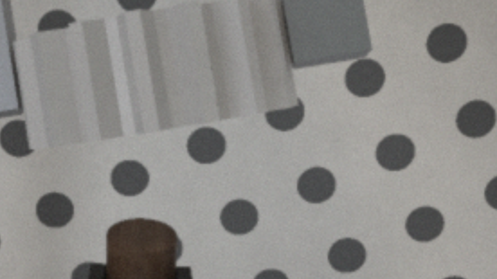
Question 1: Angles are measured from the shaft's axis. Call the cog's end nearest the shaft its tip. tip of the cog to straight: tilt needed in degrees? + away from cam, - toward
+21°
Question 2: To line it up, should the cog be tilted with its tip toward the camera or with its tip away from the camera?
Tilt it 21° with its tip away from the camera.
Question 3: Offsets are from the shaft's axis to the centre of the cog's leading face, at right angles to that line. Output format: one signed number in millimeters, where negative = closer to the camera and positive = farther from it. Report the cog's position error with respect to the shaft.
1.2
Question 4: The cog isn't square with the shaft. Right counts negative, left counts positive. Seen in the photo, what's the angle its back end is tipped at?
12°
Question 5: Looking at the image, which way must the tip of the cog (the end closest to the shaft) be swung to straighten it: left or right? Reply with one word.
left
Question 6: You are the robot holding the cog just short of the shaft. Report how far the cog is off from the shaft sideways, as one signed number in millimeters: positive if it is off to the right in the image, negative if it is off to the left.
+3.1 mm
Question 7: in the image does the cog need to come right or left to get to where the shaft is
left
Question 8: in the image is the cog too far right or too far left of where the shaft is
too far right
